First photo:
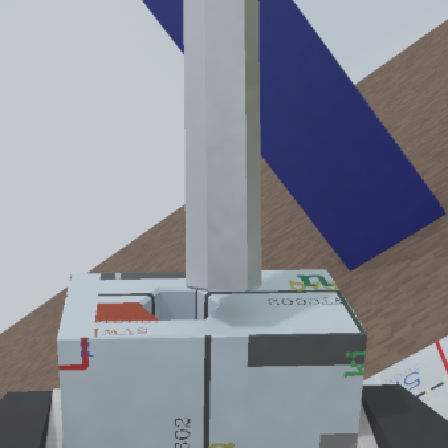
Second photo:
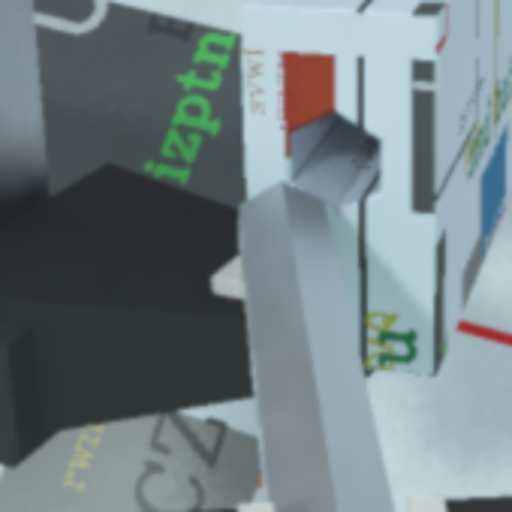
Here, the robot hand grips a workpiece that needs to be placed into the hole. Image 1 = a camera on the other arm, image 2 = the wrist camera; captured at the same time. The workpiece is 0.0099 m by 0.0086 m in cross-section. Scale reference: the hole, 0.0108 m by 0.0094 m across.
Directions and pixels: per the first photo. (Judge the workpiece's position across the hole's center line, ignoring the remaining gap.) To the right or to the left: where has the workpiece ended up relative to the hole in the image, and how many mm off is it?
To the right, 5.7 mm
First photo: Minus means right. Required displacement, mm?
5.7 mm
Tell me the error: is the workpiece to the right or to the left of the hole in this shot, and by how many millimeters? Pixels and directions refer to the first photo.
To the right, 5.7 millimeters
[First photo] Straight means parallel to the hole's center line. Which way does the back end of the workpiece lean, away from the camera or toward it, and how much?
Away from the camera, 20 degrees.
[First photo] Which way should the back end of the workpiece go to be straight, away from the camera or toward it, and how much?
Toward the camera, 20 degrees.
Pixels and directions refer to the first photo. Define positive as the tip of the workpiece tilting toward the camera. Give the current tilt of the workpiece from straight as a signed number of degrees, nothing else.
20
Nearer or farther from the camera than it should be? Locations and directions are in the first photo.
nearer
